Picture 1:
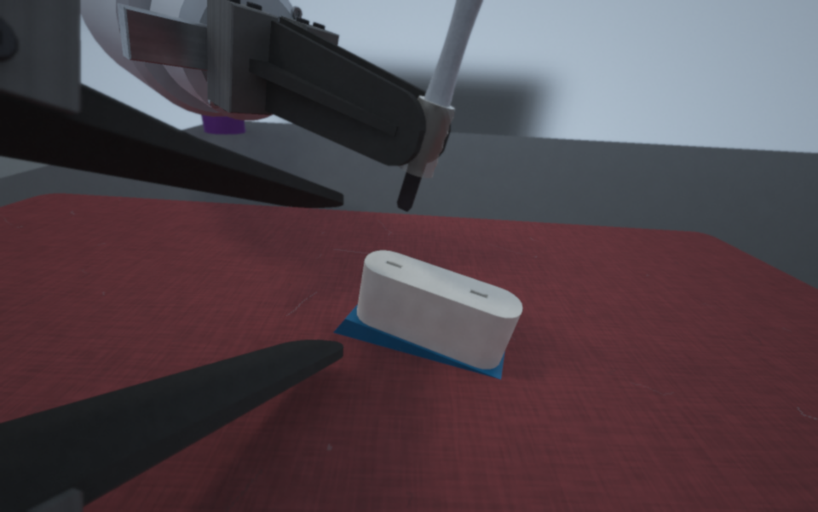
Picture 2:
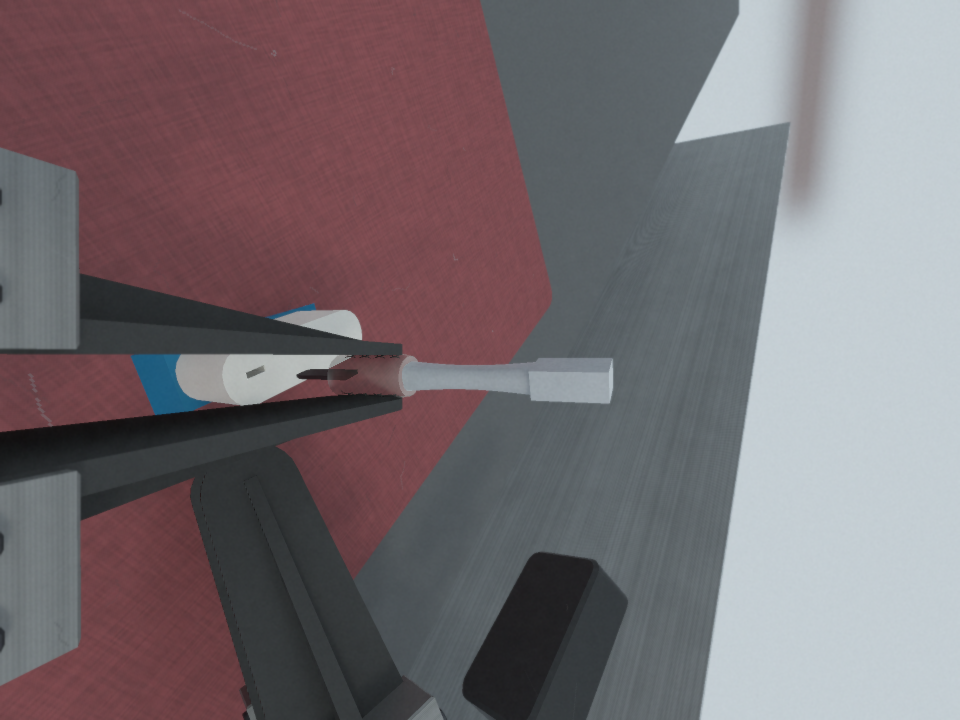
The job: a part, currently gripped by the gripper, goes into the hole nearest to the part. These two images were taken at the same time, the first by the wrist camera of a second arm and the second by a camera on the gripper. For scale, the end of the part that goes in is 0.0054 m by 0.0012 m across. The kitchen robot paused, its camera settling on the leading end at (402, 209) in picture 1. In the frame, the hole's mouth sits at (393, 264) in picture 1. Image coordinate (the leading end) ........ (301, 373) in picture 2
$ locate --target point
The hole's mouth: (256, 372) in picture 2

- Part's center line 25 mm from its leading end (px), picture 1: (425, 137)
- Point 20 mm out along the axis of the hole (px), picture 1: (403, 214)
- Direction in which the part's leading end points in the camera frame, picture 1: [-0.29, 0.81, 0.51]
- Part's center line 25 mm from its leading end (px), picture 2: (375, 375)
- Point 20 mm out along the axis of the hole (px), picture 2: (301, 375)
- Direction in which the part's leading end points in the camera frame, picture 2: [-0.93, 0.00, 0.36]
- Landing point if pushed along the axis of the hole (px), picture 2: (252, 370)
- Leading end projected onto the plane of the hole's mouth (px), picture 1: (392, 262)

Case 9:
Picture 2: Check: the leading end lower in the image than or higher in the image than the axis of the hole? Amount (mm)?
0.4 mm higher

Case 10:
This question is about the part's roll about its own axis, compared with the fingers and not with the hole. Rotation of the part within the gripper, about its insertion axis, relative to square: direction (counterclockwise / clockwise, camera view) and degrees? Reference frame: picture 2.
counterclockwise, 18°

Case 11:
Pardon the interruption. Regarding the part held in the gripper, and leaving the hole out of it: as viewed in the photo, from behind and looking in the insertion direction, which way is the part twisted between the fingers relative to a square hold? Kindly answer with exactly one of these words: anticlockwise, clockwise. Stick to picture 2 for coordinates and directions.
anticlockwise

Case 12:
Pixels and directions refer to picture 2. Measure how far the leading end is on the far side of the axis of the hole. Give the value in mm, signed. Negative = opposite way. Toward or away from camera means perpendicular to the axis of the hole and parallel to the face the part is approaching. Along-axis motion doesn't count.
-1.3

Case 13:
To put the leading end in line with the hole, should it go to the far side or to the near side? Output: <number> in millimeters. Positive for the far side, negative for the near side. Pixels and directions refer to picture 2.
1.3

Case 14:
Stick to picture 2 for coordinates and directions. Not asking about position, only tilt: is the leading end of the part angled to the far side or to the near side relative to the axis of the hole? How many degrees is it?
6° to the near side

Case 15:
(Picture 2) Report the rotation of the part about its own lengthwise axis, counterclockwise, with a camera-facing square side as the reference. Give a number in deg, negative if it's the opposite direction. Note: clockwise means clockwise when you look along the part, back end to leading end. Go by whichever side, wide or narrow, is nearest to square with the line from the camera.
21
